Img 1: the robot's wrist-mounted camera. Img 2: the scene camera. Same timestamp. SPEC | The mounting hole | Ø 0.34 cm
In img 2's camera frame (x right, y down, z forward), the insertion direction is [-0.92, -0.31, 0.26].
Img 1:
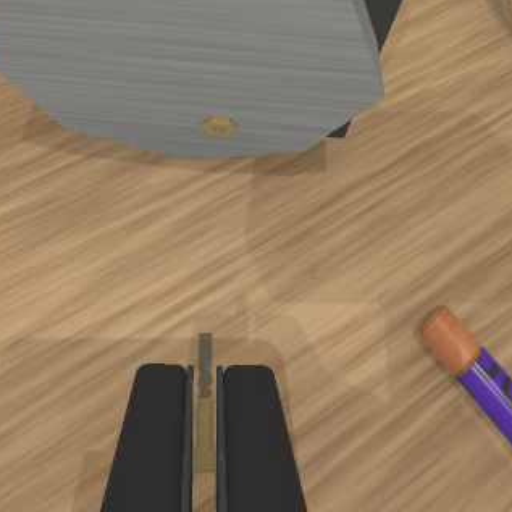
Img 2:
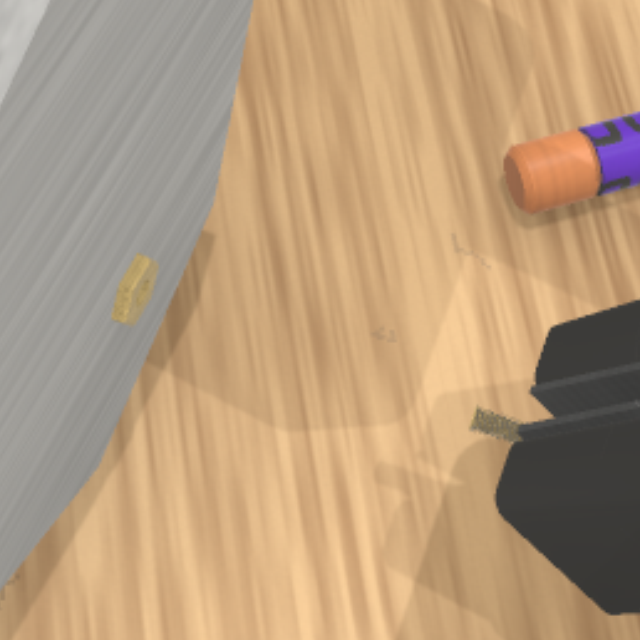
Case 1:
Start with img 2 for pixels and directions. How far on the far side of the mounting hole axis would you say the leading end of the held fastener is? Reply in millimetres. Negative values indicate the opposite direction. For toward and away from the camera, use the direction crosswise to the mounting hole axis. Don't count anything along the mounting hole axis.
0
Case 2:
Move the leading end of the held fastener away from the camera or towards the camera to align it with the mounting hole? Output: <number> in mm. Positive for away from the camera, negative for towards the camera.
0
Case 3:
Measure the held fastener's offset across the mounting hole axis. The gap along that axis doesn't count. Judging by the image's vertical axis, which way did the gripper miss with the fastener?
Up
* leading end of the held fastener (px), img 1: (205, 332)
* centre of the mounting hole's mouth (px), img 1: (219, 129)
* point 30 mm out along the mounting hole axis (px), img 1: (208, 269)
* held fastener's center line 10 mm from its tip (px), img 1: (204, 402)
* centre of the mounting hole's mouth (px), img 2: (142, 293)
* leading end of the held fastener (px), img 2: (473, 417)
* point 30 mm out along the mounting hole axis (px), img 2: (383, 388)
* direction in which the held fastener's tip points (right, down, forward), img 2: [-0.95, -0.27, 0.18]
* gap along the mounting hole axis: 41 mm
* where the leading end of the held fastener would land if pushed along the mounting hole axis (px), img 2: (144, 286)
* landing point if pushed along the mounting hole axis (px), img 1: (221, 128)
